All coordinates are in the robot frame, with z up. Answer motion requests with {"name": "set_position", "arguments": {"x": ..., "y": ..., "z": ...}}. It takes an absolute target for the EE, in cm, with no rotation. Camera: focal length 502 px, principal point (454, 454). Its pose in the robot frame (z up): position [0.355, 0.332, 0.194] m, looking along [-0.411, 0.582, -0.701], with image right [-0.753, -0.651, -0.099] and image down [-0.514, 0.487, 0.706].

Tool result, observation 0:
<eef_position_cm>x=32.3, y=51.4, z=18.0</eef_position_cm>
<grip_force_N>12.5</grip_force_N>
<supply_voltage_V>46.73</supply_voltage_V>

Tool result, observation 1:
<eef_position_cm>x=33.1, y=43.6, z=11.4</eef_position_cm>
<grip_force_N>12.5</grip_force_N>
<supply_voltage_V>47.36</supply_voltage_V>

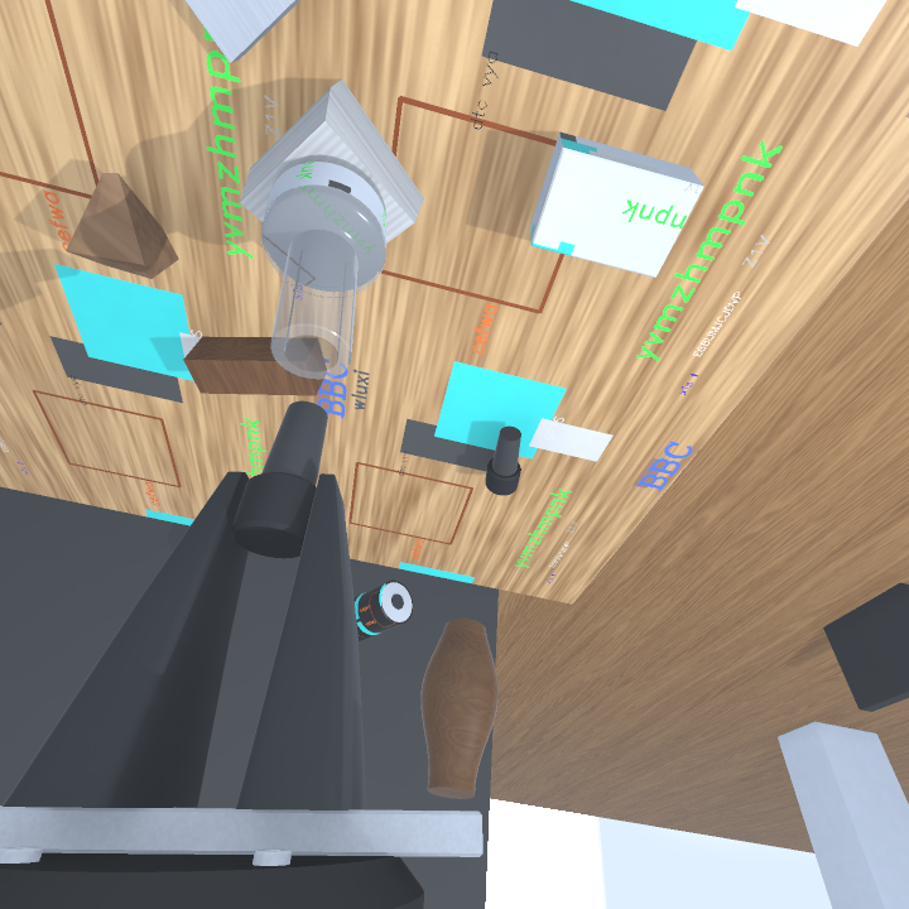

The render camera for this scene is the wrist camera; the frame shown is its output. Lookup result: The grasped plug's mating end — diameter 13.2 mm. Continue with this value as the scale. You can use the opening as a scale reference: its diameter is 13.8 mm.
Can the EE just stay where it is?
{"name": "set_position", "arguments": {"x": 33.1, "y": 43.6, "z": 11.4}}

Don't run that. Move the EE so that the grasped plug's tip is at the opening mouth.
{"name": "set_position", "arguments": {"x": 33.9, "y": 42.3, "z": 10.7}}
